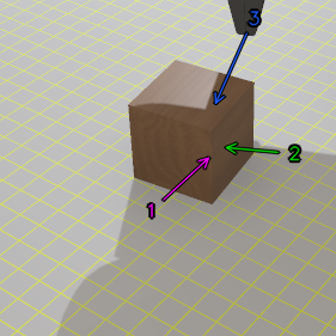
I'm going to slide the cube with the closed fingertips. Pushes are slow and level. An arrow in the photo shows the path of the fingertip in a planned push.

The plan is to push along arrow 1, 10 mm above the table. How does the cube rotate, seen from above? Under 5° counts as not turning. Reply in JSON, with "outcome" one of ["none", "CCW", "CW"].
{"outcome": "CCW"}
